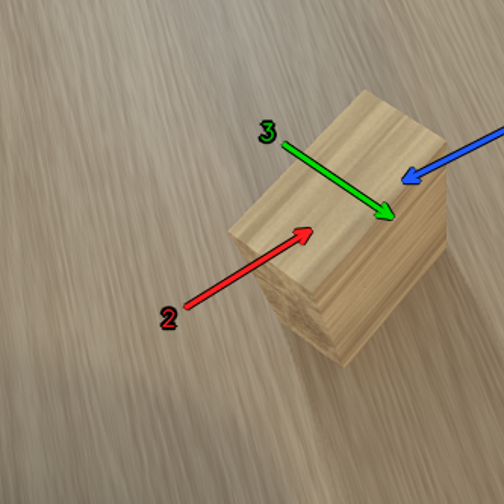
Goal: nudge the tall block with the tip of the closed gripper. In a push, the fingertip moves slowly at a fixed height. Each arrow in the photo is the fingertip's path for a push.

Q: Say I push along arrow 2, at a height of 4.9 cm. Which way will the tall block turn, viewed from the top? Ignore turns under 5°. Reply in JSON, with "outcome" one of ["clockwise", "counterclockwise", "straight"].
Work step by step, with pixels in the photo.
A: The push goes from [186, 307] to [309, 230].
In the photo, it goes mostly right.
The center of mass is at [353, 240]. Projected to the push's height, it's at [345, 208].
The push's line passes through the center of mass.
Pushing right, through the center of mass, slides it with almost no turn.
Answer: {"outcome": "straight"}
